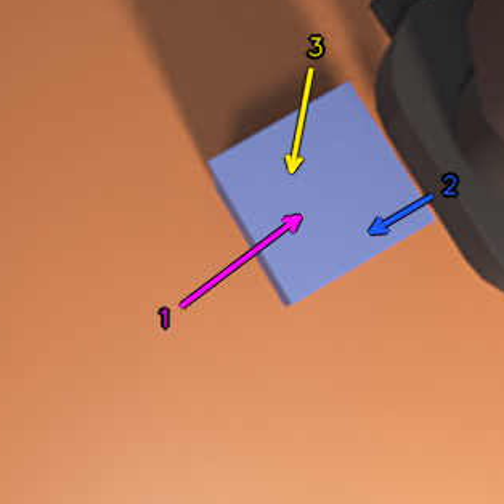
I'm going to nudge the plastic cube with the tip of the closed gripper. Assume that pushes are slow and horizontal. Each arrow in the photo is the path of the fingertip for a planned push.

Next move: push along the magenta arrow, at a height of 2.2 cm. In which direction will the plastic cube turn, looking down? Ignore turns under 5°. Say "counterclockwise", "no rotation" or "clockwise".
no rotation
